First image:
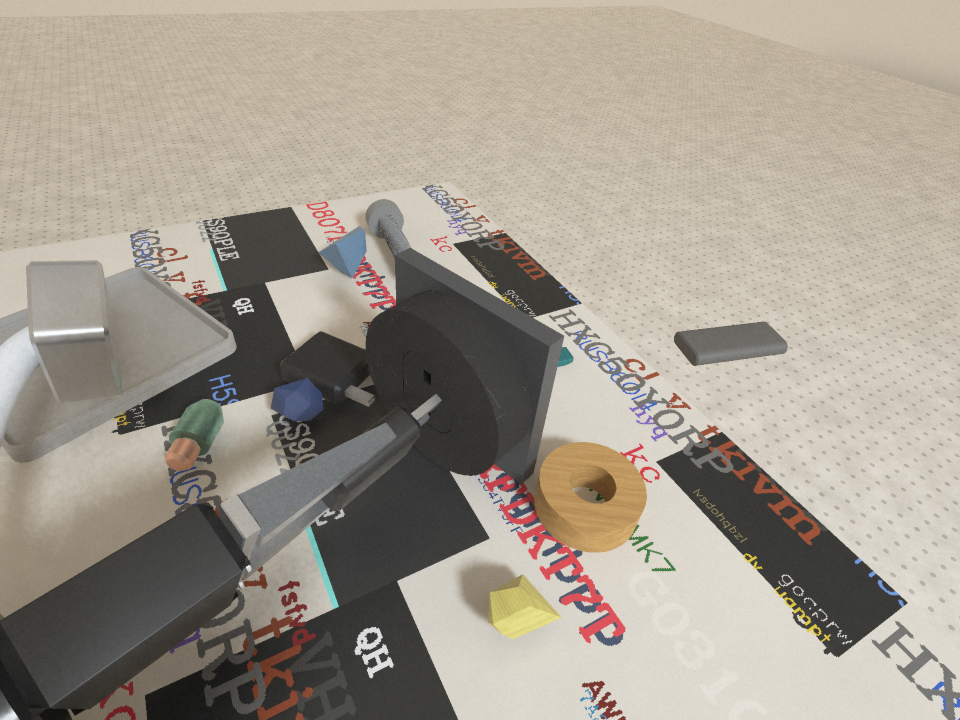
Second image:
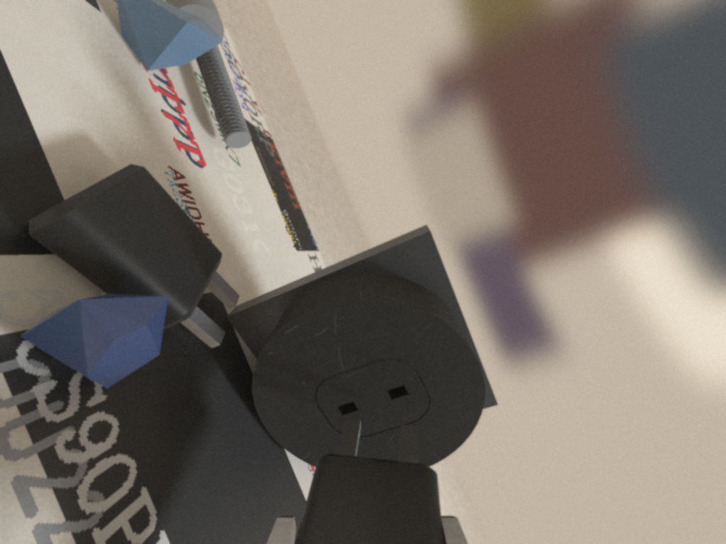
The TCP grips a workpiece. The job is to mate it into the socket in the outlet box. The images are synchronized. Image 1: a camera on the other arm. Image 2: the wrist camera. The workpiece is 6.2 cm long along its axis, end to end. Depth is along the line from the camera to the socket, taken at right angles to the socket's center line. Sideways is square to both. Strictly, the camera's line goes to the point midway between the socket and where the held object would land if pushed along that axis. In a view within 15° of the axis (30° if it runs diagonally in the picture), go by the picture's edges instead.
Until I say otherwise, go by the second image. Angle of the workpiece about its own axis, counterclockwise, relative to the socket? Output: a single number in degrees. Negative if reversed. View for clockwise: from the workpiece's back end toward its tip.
-25

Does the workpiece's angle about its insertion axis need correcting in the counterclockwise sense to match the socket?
Yes.

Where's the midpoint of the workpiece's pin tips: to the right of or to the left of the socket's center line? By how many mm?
right, 3.4 mm

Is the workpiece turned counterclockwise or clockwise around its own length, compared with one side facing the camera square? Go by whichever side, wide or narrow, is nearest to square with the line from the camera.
counterclockwise

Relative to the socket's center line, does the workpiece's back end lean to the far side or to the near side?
far side

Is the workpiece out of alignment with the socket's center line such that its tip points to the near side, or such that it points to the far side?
near side

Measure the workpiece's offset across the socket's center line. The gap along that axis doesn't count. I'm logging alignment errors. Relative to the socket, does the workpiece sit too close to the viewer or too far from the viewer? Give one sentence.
It sits too far from the viewer.

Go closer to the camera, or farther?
Closer.

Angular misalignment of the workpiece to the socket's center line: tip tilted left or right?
right

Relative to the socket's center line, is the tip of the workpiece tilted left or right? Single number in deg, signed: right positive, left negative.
5
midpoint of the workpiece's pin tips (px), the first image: [431, 407]
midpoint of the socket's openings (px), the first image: [427, 393]
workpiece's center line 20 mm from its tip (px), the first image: [401, 432]
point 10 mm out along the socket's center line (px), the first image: [412, 403]
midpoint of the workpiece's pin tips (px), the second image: [380, 424]
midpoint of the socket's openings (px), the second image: [372, 400]
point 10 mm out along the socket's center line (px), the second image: [371, 421]
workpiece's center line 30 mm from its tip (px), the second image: [373, 508]
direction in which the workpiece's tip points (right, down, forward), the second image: [0.12, -0.43, 0.90]
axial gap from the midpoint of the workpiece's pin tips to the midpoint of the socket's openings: 4.8 mm
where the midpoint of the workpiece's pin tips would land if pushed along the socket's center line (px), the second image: [380, 414]
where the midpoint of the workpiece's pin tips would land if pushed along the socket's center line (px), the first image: [439, 402]
